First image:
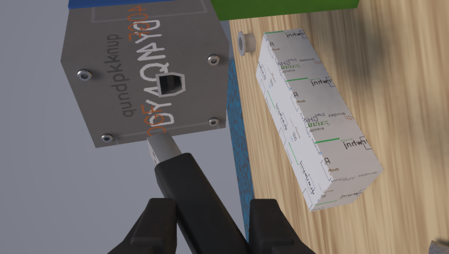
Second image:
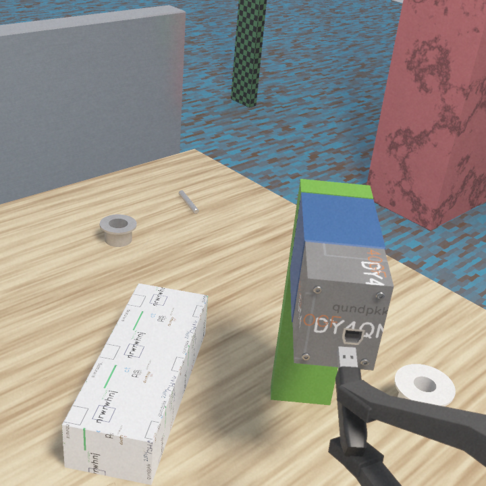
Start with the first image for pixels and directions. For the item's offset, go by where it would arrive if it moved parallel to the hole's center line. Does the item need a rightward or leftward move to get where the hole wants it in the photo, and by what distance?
Rightward, 7.0 mm
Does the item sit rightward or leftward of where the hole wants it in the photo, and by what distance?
Leftward, 7.0 mm
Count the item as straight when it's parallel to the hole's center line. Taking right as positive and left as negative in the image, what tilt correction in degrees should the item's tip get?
16°
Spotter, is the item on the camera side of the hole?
No
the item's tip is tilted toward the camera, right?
no
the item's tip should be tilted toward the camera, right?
yes
